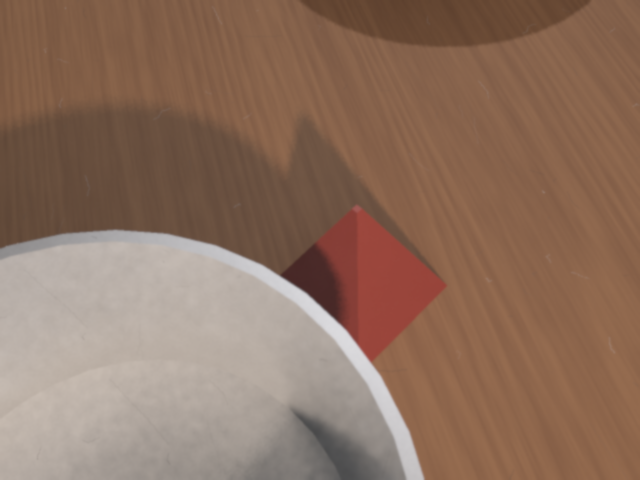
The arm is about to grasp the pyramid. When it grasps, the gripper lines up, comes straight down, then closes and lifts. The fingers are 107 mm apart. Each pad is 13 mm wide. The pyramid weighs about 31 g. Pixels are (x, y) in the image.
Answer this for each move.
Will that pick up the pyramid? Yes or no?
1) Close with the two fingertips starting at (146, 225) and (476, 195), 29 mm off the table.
No
